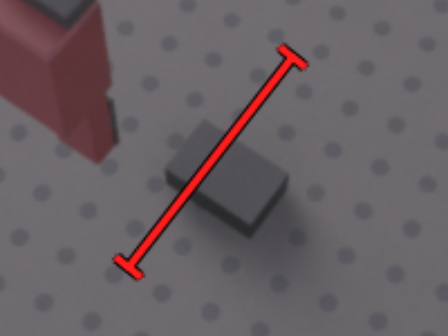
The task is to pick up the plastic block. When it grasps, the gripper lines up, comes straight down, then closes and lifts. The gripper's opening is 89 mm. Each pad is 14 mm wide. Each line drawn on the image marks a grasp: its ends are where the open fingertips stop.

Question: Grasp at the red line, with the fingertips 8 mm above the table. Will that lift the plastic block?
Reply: Yes.
